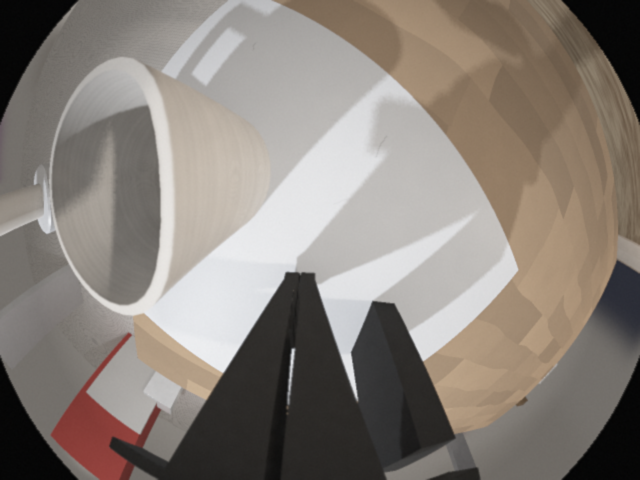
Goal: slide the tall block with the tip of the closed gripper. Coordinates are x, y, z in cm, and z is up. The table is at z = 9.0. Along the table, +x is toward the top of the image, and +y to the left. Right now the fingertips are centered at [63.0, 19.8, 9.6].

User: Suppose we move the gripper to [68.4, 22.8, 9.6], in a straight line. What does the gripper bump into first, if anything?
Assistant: The mug

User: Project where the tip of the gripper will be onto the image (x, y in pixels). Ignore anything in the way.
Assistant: [241, 192]

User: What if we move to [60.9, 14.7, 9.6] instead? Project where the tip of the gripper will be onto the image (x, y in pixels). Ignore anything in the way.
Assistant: [379, 307]
